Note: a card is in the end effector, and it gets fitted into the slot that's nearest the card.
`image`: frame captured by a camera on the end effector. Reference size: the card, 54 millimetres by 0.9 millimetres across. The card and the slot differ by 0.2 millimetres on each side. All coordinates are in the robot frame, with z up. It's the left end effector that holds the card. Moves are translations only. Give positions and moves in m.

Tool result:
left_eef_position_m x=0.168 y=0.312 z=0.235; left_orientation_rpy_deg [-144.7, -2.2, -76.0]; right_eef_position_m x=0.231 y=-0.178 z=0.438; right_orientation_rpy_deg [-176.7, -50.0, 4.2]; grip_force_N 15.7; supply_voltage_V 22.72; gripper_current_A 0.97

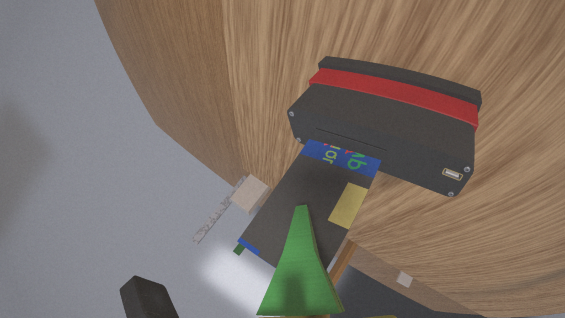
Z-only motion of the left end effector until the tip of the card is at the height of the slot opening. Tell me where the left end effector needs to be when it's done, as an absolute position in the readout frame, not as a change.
x=0.168 y=0.312 z=0.225

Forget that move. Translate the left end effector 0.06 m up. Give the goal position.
x=0.168 y=0.312 z=0.295
